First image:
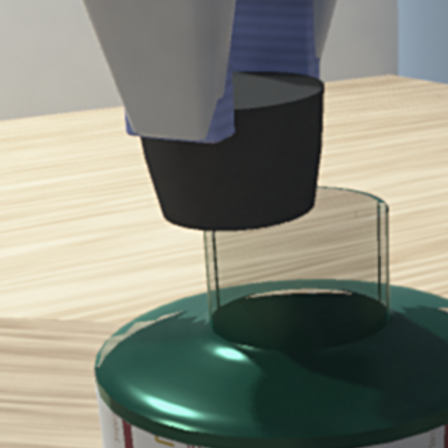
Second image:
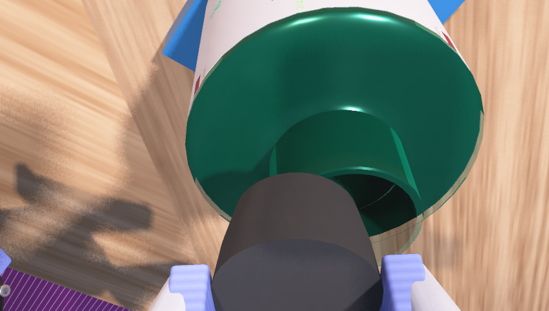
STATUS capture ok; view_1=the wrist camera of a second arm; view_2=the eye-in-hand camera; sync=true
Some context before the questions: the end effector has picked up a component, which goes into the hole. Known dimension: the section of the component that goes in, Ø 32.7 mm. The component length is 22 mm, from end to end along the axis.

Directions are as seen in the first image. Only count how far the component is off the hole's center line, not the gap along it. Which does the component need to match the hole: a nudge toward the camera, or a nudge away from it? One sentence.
It needs a nudge away from the camera.
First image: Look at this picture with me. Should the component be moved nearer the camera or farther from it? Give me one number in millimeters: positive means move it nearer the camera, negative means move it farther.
-9 mm
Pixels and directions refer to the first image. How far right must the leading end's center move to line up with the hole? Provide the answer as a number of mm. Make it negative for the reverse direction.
11
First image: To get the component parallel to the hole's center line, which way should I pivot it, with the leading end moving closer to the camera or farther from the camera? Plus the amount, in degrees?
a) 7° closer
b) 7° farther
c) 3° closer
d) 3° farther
c
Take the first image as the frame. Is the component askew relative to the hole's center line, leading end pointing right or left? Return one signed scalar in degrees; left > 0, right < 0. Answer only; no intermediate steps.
-1
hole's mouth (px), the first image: [295, 207]
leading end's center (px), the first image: [239, 207]
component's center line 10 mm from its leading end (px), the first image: [234, 155]
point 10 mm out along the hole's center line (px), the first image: [293, 157]
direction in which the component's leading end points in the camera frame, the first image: [0.04, 0.91, 0.41]
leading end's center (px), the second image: [295, 219]
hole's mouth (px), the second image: [347, 226]
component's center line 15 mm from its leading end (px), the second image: [296, 270]
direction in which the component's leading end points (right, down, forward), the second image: [0.03, -0.62, 0.78]
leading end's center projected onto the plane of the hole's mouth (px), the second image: [295, 210]
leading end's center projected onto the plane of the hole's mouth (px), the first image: [240, 222]
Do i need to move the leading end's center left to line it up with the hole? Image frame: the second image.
no
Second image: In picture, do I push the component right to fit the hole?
Yes
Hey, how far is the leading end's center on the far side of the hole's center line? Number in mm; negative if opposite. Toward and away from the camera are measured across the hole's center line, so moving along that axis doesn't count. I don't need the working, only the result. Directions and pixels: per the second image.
-7
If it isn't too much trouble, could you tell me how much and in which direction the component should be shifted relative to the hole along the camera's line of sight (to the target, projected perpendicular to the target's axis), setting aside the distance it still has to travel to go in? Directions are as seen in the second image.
7 mm away from the camera
